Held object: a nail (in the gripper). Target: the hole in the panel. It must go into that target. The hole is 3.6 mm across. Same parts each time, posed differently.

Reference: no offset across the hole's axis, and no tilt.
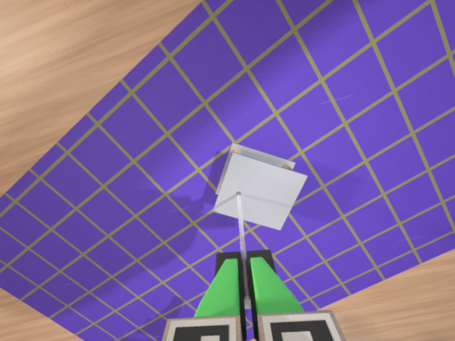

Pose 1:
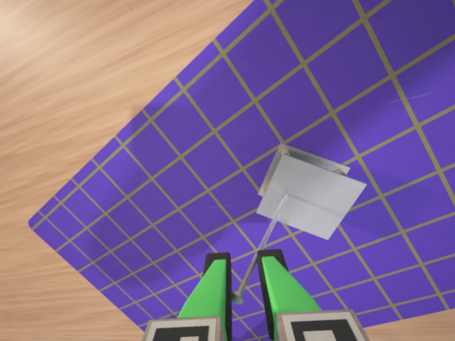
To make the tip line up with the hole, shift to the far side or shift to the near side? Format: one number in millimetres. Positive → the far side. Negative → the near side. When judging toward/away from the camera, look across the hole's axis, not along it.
+2.2

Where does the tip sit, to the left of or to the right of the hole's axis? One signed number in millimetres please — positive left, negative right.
-1.7
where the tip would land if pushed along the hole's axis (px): (287, 194)

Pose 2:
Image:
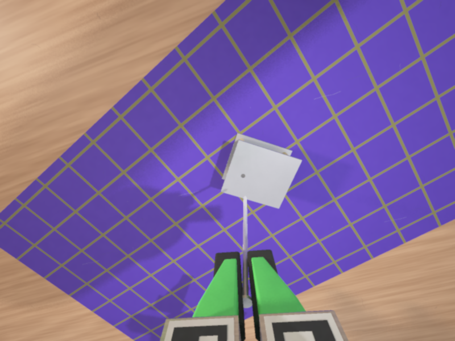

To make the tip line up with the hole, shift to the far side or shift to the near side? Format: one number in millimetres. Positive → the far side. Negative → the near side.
-3.4

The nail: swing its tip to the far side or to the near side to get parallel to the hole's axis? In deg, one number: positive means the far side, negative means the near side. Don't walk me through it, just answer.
-2

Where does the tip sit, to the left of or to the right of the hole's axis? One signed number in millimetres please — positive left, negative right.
+0.7
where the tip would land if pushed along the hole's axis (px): (242, 179)
